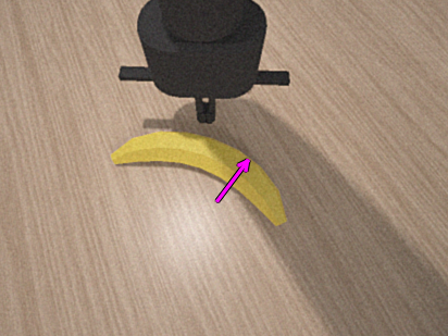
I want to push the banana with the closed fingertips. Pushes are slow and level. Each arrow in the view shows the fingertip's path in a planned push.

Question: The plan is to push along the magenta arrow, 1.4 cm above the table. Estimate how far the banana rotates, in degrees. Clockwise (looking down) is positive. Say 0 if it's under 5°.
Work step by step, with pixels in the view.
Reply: The push goes from (217, 200) to (247, 160).
In the view, it goes mostly up.
The center of mass is at (203, 161).
The push's line passes right of the center of mass.
Pushing up, right of the center of mass, turns it counterclockwise.
Answer: -27
